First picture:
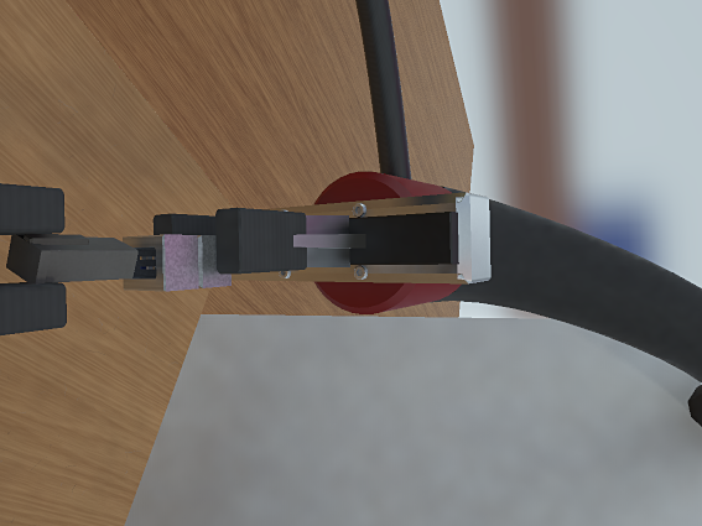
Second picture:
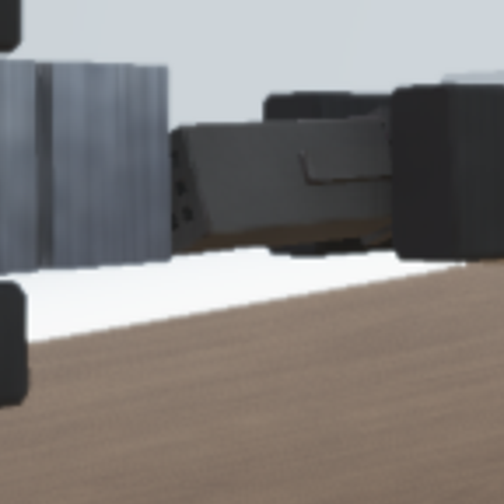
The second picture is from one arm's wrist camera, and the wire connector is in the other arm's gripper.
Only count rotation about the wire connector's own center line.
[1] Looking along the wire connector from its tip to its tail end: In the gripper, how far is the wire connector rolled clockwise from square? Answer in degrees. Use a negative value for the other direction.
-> -20
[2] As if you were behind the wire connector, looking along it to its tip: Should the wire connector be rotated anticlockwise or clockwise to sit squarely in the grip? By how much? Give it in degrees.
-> Anticlockwise, 20 degrees
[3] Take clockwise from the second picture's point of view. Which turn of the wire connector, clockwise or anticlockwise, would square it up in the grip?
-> Clockwise
